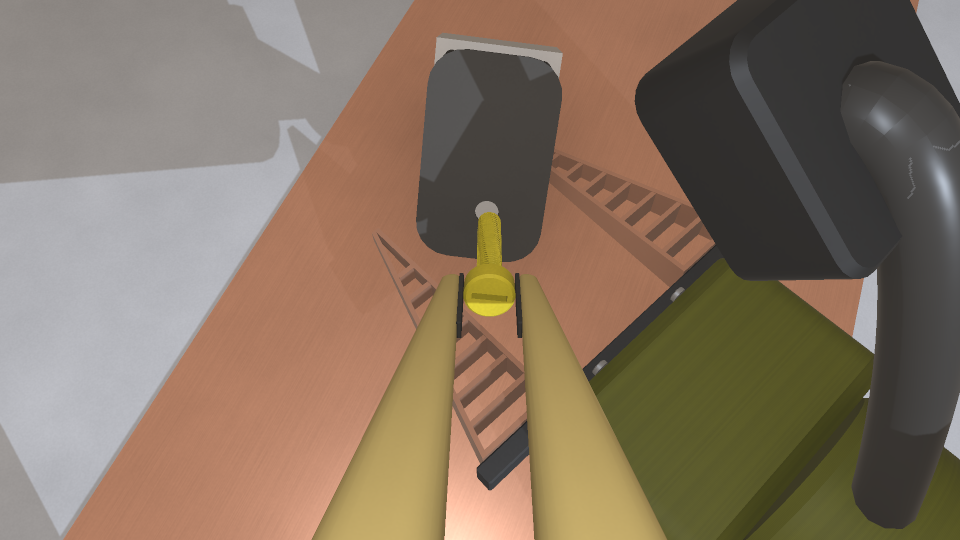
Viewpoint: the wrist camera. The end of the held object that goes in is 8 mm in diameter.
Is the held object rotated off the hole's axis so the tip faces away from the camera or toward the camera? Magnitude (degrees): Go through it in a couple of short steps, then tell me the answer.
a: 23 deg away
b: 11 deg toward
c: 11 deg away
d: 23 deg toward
If it were straight, the held object would be seen about 18° from end-on
It's seen about 29° from end-on
Its tail end leans 29 - 18 = 11° away from the camera, so its tip points toward the camera
Answer: b
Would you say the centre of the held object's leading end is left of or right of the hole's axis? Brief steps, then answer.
Tip at (489, 221), hole at (486, 212)
Gap along the axis ≈ 5.1 mm
Pushed straight in, it lands at (489, 216)
Its miss has a component of 3.2 px right
Scale that way ≈ 2.85 px/mm
Offset = 3.2 / 2.85 = 1.1 mm
Answer: right
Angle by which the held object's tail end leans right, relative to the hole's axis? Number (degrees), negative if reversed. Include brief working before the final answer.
Tip at (489, 221)
30 mm back along its center line: (489, 268)
If it were straight, that would be at (487, 252)
The difference has a component of 2.6 px right
At about 3.26 px/mm, that's 2.6 / 3.26 = 0.8 mm
Its tail end leans asin(0.8 / 30) = 2° that way, so its tip points left
Answer: 2
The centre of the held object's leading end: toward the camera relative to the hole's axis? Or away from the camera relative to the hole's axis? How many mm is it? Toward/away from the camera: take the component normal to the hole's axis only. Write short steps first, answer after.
Tip at (489, 221), hole at (486, 212)
Gap along the axis ≈ 5.1 mm
Pushed straight in, it lands at (489, 216)
Its miss has a component of 4.4 px away from the camera
Scale that way ≈ 2.72 px/mm
Offset = 4.4 / 2.72 = 1.6 mm
Answer: 1.6 mm away
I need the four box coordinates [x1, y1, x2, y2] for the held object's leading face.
[478, 211, 500, 231]
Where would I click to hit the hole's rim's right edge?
(498, 213)
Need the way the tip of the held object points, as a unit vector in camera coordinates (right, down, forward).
[0.00, -0.54, 0.84]
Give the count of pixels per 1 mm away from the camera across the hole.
2.7
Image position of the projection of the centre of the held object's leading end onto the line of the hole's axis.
(486, 216)
